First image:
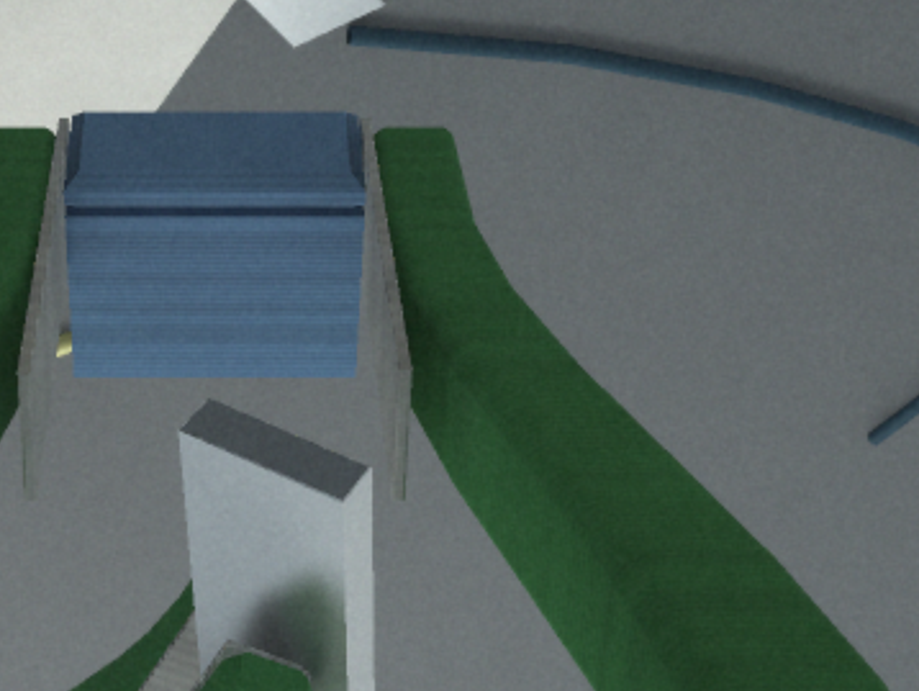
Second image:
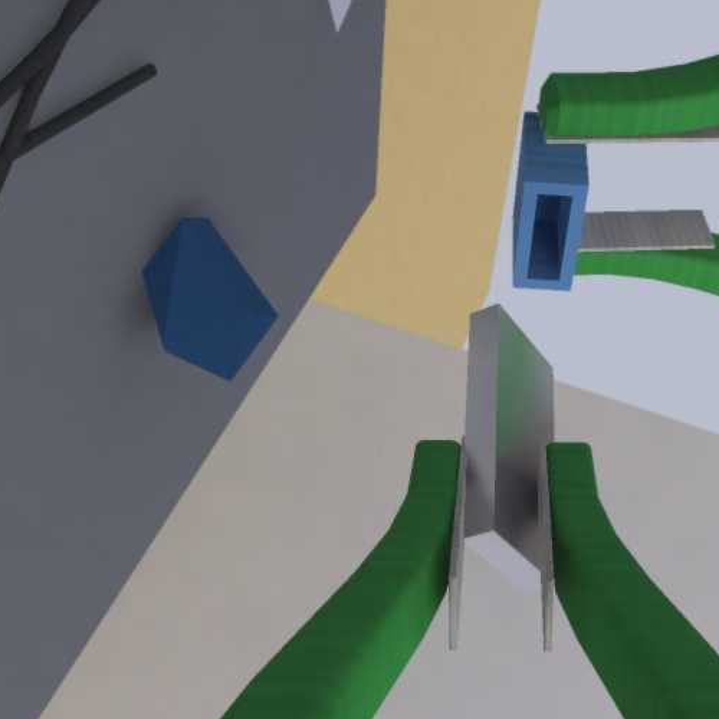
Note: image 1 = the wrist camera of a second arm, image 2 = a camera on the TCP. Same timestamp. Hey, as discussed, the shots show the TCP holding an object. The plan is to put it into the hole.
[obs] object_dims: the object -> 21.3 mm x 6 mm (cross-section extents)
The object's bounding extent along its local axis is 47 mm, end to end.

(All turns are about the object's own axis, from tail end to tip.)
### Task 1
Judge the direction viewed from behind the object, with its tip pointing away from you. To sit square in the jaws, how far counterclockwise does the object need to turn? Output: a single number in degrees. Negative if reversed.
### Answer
-30
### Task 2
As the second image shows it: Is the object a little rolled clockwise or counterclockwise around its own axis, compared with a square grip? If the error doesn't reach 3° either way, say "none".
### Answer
counterclockwise
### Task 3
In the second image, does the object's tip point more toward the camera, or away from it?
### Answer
away
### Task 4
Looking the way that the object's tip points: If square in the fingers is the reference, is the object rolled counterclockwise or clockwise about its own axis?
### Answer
counterclockwise
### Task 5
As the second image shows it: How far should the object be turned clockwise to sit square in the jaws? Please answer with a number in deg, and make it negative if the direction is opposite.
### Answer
30
